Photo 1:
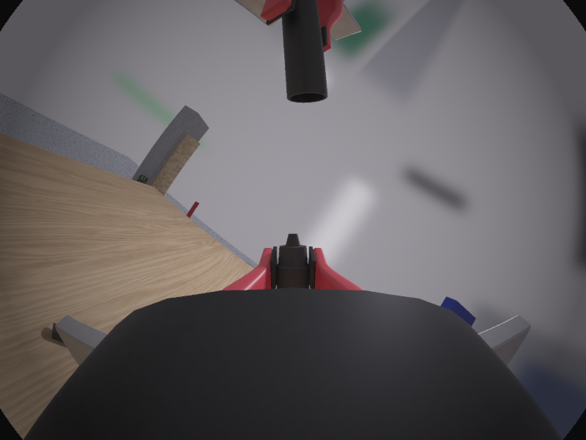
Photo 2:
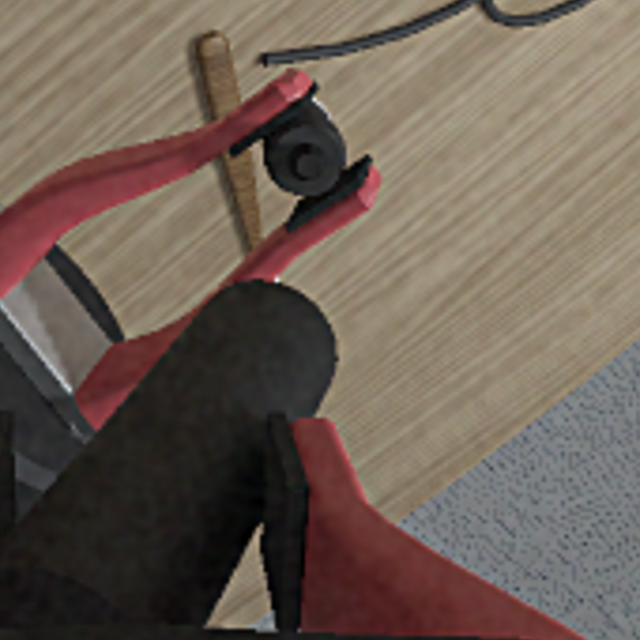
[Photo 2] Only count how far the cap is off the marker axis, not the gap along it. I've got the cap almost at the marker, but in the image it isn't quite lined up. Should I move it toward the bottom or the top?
top
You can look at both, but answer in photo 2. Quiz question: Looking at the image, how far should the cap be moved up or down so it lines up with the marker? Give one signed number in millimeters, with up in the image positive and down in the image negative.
+12.9 mm
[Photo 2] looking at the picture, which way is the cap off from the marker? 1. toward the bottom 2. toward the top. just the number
1
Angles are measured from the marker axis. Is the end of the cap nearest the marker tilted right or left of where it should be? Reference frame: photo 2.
right
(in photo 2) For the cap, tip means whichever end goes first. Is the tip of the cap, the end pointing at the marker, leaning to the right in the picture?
Yes
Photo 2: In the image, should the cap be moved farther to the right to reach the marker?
Yes
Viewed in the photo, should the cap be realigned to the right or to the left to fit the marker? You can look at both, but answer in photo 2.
Right
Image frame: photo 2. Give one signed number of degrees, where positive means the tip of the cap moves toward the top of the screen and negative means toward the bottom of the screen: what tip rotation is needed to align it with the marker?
-7.6
